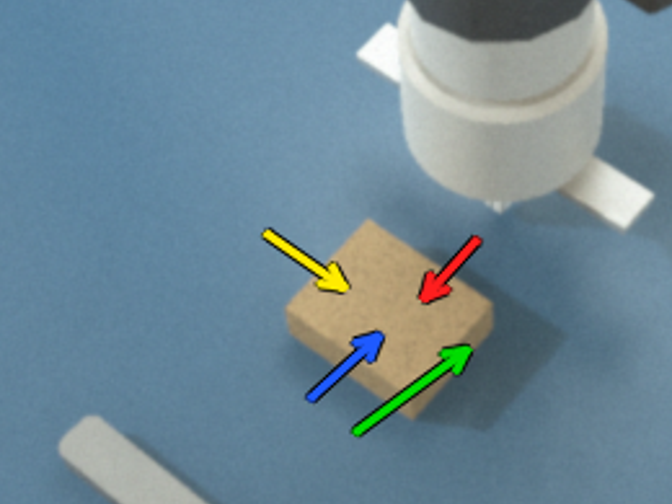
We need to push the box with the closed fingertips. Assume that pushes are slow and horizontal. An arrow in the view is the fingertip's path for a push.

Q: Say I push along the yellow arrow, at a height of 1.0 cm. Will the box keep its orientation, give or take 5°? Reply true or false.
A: true
